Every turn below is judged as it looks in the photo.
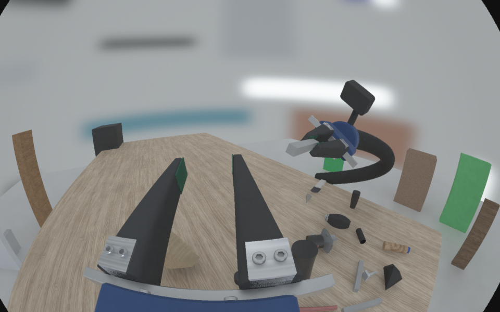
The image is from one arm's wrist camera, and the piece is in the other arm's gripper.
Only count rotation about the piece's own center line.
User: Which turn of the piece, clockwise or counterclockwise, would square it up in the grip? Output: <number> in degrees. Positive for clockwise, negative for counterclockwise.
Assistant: 16
